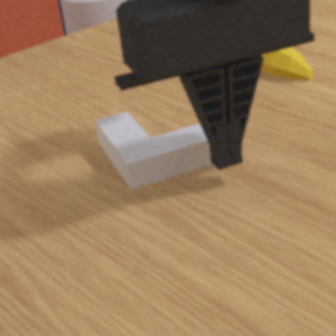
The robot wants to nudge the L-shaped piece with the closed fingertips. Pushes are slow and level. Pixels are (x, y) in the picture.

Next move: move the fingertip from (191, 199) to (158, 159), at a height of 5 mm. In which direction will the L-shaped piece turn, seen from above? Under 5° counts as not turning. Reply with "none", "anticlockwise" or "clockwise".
none
